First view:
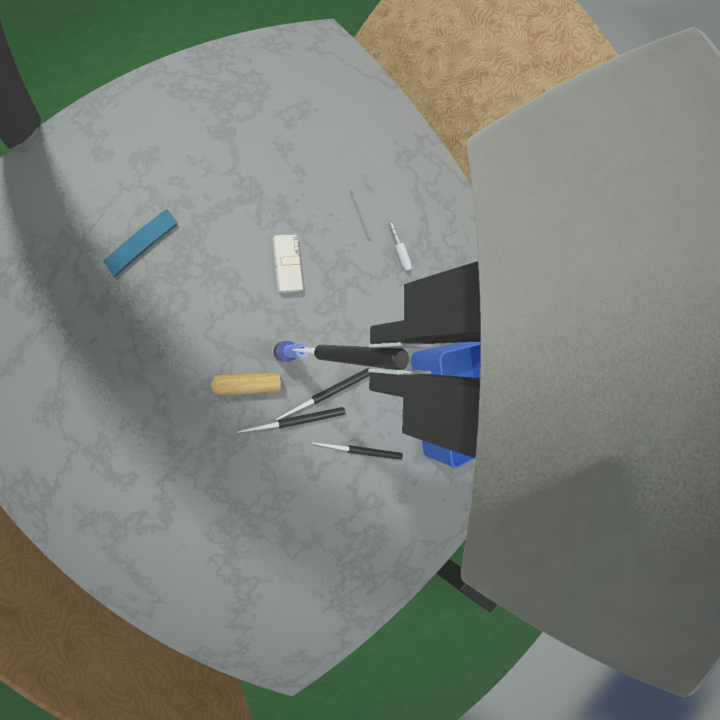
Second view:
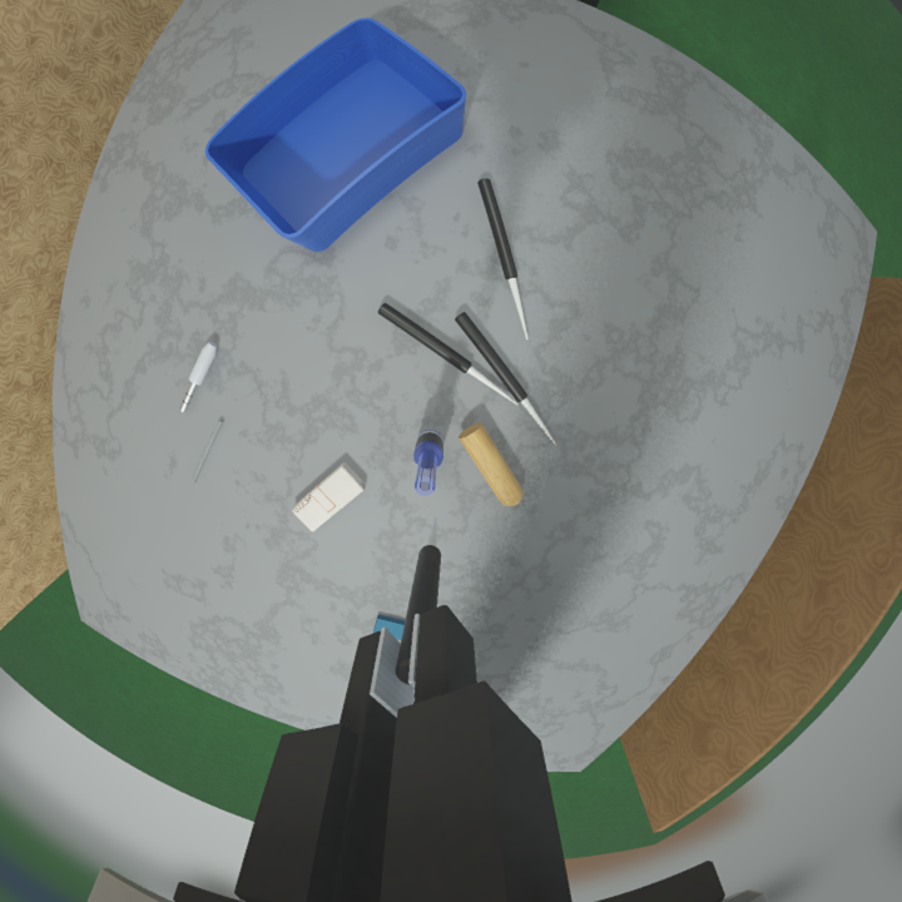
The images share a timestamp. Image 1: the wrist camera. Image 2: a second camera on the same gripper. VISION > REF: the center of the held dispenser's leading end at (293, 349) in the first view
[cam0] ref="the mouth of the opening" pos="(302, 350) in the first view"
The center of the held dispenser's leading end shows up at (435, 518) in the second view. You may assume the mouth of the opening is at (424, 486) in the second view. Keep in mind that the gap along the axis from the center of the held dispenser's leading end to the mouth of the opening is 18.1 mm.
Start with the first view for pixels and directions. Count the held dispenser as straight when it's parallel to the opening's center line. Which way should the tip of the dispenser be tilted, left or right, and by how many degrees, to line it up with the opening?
Right, 8 degrees
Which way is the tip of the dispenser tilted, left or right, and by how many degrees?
Left, 8 degrees
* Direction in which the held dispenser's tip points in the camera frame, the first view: [-0.56, -0.05, 0.82]
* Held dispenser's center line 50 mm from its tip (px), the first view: (324, 352)
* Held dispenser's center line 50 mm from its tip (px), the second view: (429, 560)
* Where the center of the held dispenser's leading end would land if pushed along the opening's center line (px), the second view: (436, 503)
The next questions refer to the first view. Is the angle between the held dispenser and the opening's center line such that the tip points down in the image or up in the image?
Up
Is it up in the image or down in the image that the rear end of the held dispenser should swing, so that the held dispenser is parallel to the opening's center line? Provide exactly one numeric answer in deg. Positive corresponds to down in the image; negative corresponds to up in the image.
-3
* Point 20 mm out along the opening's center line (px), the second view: (423, 502)
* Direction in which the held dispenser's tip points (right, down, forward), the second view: [0.00, -0.17, 0.99]
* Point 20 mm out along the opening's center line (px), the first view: (309, 350)
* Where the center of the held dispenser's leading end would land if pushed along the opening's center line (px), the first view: (287, 350)
